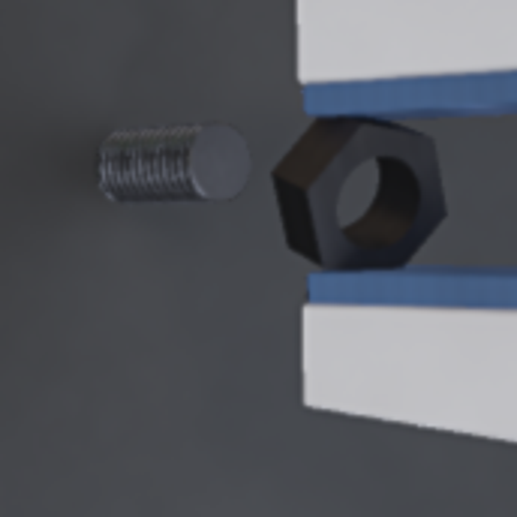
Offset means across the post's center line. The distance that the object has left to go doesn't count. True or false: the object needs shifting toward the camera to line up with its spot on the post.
True
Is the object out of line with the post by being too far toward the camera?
No
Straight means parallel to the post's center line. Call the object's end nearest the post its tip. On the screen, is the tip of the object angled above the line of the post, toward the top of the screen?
Yes
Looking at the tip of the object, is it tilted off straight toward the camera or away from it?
Away
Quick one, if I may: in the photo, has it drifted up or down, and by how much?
Down, 1.7 mm
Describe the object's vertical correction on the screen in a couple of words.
Move it up
